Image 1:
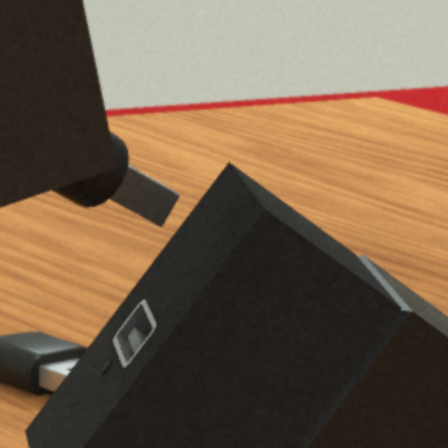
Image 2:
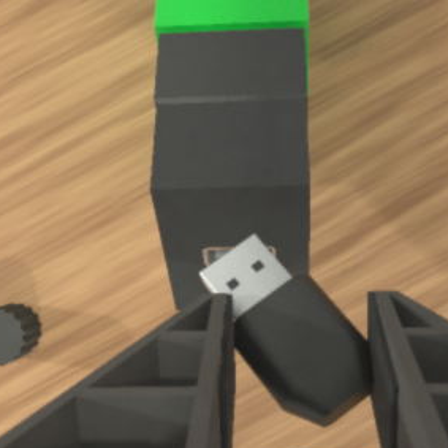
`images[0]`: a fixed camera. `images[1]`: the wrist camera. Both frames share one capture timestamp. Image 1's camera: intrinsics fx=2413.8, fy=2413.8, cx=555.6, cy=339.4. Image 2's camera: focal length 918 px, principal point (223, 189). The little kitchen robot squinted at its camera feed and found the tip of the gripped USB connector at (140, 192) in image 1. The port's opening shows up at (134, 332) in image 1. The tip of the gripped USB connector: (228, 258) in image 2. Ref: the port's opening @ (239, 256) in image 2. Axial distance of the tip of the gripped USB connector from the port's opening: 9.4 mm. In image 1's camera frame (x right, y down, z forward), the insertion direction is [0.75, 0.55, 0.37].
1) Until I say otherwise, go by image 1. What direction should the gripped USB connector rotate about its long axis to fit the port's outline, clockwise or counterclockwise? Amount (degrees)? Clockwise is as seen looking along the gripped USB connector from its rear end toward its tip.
8° clockwise
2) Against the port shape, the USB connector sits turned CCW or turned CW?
CCW
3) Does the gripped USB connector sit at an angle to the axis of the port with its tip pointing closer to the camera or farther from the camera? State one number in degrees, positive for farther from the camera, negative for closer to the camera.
35
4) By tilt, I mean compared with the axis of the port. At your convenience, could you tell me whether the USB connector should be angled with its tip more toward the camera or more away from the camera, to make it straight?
Toward
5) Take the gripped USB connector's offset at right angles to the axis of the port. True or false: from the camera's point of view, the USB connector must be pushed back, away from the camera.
True
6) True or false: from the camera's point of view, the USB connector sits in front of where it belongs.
True
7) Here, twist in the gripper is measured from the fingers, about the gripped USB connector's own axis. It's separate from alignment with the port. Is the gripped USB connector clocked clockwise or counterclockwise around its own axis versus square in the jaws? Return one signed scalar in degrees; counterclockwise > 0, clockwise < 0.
8
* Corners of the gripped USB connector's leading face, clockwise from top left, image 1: (117, 157), (182, 195), (163, 228), (98, 190)
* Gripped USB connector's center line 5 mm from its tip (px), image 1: (113, 178)
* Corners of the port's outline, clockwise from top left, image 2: (206, 249), (271, 248), (272, 262), (208, 264)
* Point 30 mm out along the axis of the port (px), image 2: (239, 400)
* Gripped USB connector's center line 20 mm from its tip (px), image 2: (297, 341)
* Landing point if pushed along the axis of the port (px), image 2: (229, 214)
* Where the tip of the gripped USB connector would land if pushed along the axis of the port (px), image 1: (203, 238)
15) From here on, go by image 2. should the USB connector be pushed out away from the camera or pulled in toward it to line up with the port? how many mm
pushed out away from the camera, 14 mm
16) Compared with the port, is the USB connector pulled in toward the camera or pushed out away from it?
Pulled in
